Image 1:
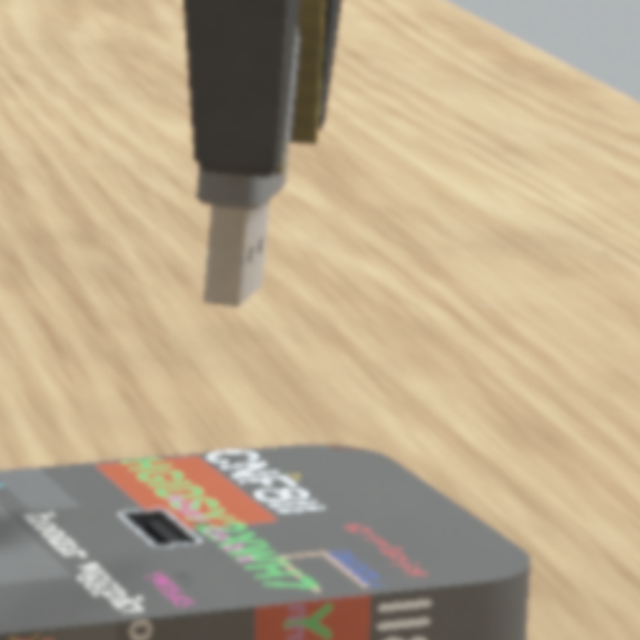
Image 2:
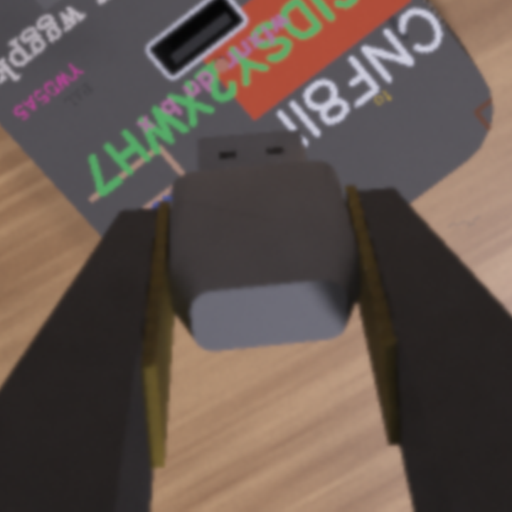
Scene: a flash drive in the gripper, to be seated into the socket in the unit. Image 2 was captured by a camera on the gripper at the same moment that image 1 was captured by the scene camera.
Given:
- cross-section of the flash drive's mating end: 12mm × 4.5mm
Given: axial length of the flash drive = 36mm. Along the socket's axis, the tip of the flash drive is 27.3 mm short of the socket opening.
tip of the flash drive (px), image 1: [232, 295]
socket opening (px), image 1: [159, 527]
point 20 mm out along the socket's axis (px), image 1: [163, 363]
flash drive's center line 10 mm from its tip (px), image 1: [239, 211]
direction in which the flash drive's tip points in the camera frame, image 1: [-0.09, 0.97, 0.21]
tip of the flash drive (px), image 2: [250, 150]
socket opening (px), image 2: [196, 34]
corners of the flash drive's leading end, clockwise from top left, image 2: [196, 137], [300, 128], [303, 163], [199, 173]
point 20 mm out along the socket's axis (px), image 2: [192, 81]
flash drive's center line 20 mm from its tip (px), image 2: [259, 232]
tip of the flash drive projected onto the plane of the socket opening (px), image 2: [246, 77]
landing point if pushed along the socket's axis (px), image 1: [225, 517]
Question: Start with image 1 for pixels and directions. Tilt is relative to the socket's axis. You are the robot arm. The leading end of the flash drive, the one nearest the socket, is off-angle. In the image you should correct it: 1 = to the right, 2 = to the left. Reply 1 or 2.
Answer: 1
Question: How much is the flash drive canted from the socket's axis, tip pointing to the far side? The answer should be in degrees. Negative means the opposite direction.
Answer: -1
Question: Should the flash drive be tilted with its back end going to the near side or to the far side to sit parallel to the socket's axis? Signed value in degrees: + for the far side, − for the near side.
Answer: -1
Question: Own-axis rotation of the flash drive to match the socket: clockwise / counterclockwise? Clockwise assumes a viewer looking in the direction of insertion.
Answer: counterclockwise
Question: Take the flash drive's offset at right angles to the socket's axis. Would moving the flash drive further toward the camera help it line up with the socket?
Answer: Yes
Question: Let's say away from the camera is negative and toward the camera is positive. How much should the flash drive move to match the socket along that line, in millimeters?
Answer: +4.7 mm
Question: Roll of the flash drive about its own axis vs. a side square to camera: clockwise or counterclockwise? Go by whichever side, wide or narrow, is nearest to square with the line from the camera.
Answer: clockwise
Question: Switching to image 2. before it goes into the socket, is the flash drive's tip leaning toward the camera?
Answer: yes
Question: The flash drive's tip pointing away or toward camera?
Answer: toward
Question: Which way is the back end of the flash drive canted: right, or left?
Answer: It's canted right.
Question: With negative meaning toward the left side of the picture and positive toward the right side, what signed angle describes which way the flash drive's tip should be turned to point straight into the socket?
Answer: +2°
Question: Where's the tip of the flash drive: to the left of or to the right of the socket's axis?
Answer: right
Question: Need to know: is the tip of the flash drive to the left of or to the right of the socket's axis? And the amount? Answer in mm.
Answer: 6.9 mm right
